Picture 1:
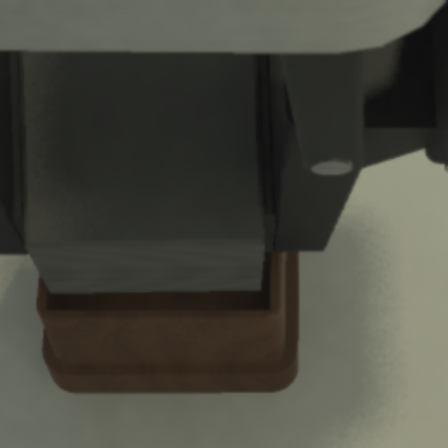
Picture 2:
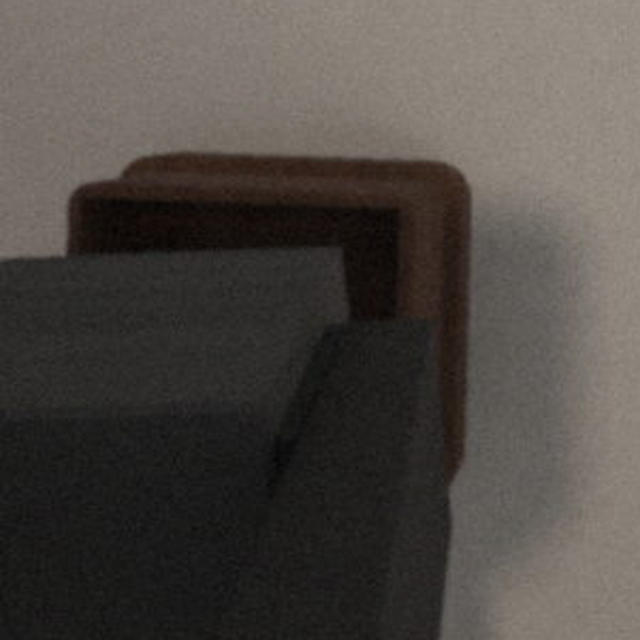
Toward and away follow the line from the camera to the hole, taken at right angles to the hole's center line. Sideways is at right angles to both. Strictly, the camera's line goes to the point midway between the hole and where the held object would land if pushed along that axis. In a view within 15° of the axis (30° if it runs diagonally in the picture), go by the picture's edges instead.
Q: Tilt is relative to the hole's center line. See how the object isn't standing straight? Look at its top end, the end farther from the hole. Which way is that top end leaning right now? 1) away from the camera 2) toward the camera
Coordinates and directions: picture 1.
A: 2
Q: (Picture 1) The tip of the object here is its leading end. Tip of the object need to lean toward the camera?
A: Yes
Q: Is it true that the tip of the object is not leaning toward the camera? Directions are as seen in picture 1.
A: Yes
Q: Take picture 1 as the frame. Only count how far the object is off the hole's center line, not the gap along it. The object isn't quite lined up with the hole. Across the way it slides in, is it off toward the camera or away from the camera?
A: toward
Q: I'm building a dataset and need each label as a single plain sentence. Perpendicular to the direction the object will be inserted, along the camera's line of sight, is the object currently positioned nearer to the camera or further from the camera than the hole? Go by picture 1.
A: It is positioned nearer to the camera.
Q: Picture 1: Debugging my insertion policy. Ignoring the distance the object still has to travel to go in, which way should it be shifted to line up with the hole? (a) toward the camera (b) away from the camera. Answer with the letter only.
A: b
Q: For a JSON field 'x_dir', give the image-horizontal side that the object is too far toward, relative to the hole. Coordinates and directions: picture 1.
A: left
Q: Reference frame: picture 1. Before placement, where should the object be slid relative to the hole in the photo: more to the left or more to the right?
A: It should be slid more to the right.
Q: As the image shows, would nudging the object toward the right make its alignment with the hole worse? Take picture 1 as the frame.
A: No
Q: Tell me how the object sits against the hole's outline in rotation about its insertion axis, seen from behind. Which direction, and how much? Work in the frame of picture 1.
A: Counterclockwise, 3 degrees
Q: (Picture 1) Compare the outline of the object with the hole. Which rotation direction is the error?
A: Counterclockwise
